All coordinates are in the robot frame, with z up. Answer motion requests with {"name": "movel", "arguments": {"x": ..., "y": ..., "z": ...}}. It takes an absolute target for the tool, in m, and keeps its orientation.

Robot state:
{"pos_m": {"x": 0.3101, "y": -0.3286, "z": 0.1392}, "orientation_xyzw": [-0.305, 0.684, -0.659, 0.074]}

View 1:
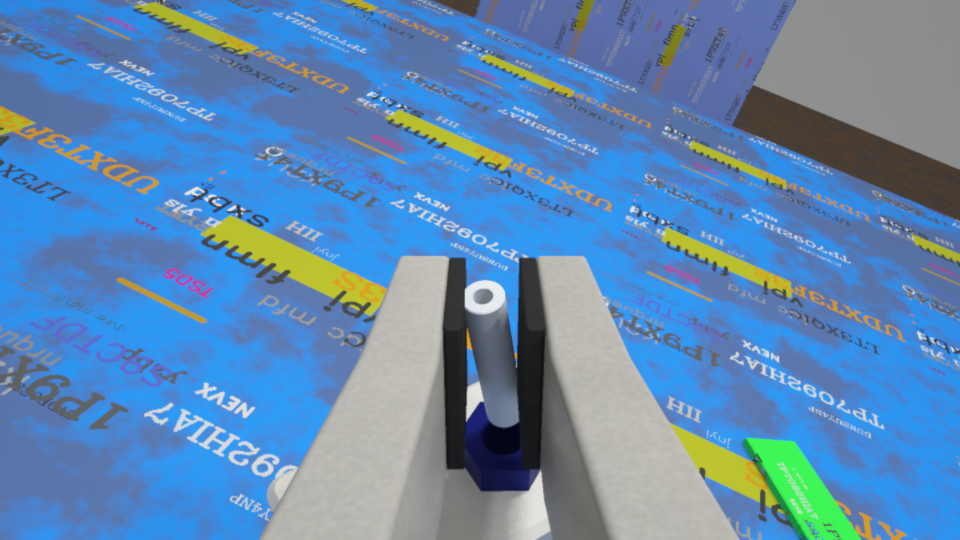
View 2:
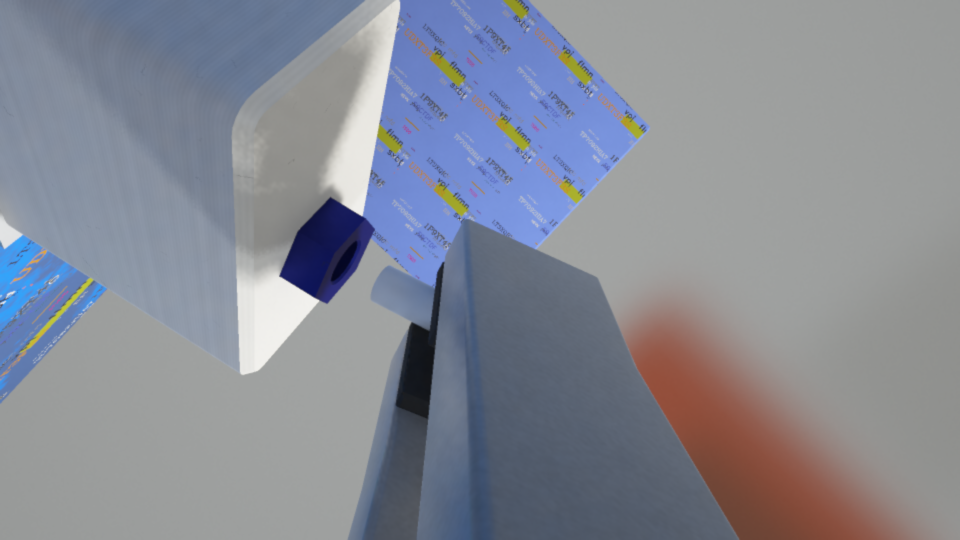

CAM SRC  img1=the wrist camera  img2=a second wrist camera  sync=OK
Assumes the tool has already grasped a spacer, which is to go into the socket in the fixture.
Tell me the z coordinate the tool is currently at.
0.1392
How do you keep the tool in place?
{"name": "movel", "arguments": {"x": 0.3101, "y": -0.3286, "z": 0.1392}}
